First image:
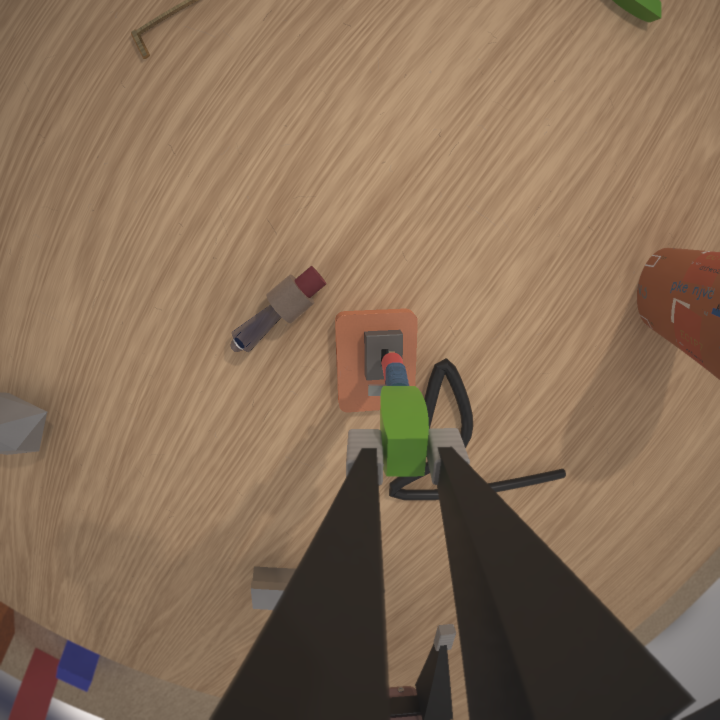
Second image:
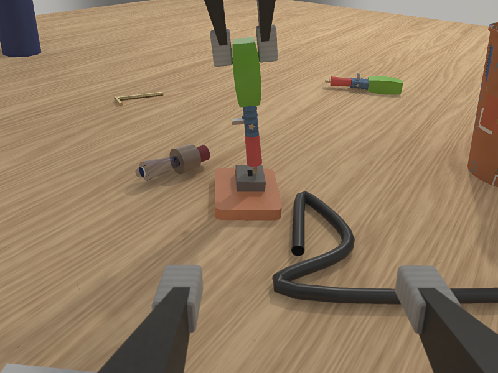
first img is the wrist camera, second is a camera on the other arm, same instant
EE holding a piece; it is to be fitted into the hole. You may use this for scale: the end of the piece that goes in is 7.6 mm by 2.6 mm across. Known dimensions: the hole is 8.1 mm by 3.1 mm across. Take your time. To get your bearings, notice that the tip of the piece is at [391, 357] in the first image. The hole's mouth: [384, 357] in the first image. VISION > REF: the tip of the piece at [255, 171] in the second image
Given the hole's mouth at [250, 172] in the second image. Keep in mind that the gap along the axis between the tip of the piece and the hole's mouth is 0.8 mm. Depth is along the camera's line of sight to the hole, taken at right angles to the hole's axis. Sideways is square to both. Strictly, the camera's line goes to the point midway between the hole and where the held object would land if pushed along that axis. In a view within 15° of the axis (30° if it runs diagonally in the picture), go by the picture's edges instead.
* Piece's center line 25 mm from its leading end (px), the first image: [395, 380]
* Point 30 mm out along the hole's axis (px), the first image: [397, 385]
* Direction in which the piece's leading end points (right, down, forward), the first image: [0.01, -0.37, 0.93]
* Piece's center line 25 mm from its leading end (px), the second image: [251, 134]
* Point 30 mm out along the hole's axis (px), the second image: [252, 127]
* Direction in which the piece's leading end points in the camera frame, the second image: [0.08, 0.87, 0.49]
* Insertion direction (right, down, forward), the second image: [-0.05, 0.87, 0.49]
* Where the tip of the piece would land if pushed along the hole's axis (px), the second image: [255, 172]
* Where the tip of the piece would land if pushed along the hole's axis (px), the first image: [391, 357]
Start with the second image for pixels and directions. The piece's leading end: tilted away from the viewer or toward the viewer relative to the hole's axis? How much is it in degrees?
0°
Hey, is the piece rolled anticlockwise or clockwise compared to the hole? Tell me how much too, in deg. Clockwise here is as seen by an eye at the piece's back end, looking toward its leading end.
Clockwise, 1°
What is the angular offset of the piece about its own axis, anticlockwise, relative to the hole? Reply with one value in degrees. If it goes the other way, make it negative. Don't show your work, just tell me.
-1
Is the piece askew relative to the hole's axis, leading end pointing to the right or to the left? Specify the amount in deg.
Right, 7°
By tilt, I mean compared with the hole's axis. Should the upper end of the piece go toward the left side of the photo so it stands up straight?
No
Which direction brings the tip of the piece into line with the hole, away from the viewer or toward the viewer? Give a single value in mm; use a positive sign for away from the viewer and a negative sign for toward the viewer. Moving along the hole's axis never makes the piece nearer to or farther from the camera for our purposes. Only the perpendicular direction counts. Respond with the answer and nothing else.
0
